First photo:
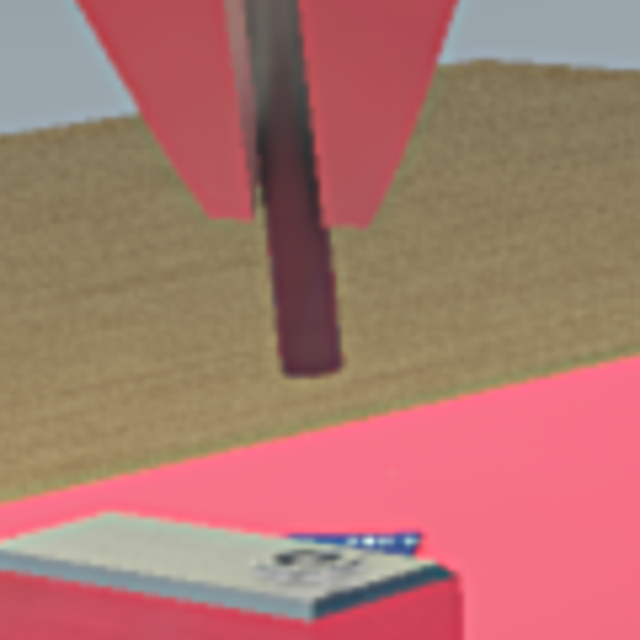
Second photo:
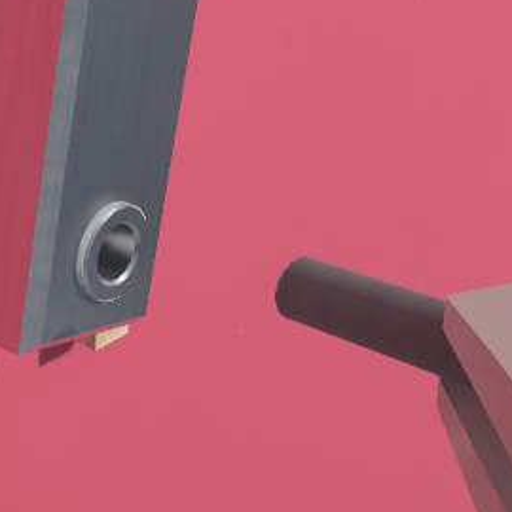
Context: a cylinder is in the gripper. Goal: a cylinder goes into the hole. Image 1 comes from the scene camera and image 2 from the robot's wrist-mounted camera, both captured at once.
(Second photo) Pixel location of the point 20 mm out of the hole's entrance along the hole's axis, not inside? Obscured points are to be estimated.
[252, 300]
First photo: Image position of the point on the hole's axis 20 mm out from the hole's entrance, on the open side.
[299, 398]
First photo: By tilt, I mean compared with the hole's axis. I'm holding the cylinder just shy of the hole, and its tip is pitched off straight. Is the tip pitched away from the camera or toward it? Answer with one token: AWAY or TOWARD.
AWAY
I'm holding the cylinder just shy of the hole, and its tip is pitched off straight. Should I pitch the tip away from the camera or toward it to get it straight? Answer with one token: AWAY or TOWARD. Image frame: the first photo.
TOWARD
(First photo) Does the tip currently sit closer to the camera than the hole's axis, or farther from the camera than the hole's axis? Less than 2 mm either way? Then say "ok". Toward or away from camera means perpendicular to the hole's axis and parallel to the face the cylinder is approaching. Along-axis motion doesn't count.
Farther
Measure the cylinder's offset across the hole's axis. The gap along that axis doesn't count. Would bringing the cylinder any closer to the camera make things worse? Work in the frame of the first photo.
No
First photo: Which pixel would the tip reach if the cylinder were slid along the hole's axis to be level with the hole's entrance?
[322, 547]
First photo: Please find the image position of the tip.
[312, 372]
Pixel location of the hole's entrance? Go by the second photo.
[118, 253]
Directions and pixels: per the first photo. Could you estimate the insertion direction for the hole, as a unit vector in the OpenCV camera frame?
[0.04, 0.96, 0.28]
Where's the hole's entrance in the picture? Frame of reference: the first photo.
[308, 556]
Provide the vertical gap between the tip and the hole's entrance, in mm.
22.2 mm
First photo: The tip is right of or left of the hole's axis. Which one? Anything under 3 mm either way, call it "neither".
neither
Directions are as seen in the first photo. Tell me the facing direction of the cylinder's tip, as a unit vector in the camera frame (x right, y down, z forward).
[0.08, 0.94, 0.32]
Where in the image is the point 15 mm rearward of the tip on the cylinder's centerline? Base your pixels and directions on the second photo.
[413, 328]
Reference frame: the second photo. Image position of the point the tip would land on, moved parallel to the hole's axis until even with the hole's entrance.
[141, 236]
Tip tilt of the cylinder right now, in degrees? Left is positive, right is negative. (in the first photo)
-2.5°
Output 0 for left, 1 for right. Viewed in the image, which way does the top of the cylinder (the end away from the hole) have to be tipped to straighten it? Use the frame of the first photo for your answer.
1
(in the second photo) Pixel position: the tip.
[291, 285]
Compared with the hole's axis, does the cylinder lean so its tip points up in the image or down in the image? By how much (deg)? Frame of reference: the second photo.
Up, 1.0°
